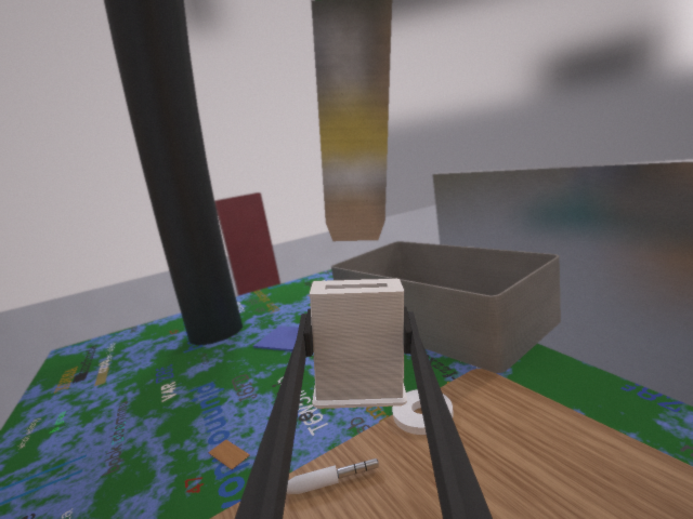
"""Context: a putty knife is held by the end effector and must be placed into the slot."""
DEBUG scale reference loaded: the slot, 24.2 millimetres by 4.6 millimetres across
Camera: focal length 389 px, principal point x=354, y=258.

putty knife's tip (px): x=355, y=240
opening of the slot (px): x=356, y=286
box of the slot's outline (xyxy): [324, 283, 388, 289]
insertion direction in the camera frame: [0.03, 0.97, 0.25]
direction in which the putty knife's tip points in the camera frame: [0.02, 0.83, 0.56]
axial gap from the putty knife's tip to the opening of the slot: 1.90 cm
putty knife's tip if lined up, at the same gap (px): x=355, y=238
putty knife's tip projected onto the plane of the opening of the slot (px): x=356, y=289
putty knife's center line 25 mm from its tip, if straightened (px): x=353, y=170
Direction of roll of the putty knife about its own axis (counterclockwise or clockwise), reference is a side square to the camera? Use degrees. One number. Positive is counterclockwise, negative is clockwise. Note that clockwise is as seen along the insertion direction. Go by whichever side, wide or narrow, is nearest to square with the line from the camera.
1
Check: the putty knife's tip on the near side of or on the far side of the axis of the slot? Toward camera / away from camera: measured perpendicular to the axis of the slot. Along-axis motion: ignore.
near side
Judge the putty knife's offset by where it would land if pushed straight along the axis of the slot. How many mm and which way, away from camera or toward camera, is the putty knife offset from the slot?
4.0 mm toward the camera.
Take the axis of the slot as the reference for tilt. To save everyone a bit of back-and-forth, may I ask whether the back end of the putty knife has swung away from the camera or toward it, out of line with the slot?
Toward
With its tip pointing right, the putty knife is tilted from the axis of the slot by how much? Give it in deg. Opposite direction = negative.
-1
